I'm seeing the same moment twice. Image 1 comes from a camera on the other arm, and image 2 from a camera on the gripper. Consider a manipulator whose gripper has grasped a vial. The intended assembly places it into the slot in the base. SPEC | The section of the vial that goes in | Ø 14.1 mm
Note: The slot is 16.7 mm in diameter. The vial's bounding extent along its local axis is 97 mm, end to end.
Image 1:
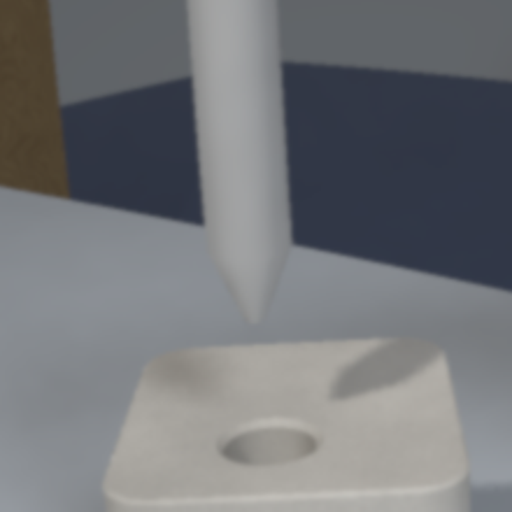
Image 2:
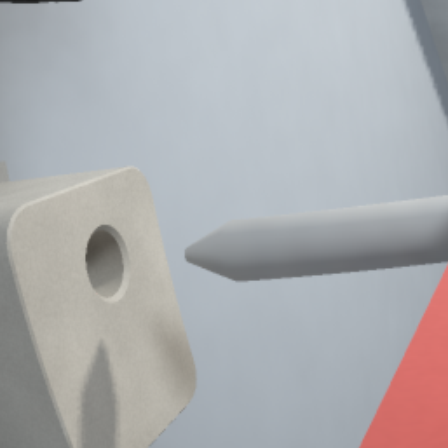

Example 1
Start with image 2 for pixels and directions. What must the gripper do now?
It's lined up and straight, so slide it straight in.
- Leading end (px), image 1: (255, 319)
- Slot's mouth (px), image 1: (269, 441)
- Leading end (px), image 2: (188, 254)
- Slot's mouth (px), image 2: (108, 263)
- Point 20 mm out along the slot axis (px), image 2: (175, 259)
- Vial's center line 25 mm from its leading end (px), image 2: (284, 246)
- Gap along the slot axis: 23.2 mm
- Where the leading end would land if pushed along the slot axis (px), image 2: (109, 260)
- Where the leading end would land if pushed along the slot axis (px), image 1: (265, 442)
